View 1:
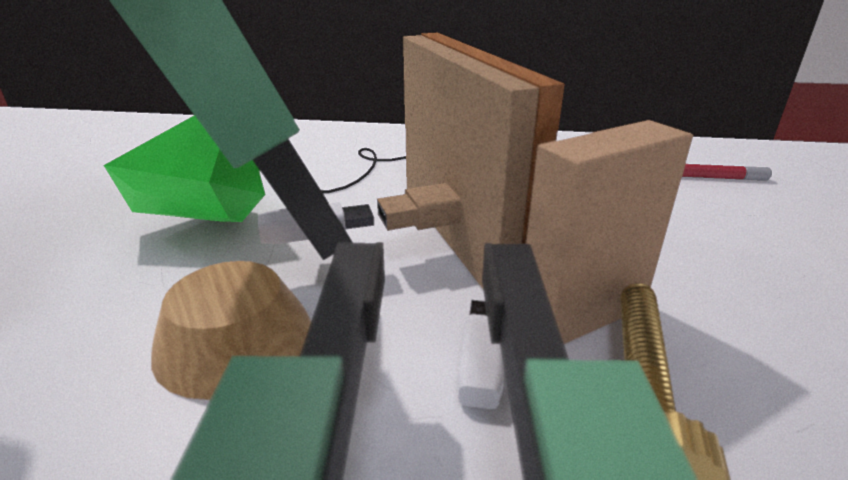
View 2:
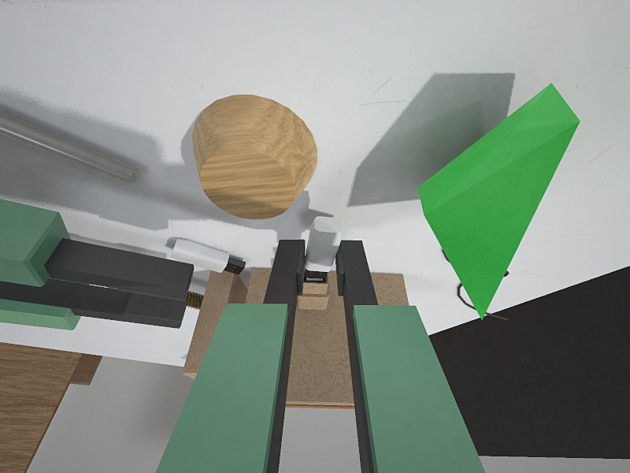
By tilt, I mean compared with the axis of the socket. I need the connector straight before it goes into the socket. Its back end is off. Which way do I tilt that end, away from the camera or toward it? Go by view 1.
Toward the camera.
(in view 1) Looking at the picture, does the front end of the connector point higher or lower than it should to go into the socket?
lower
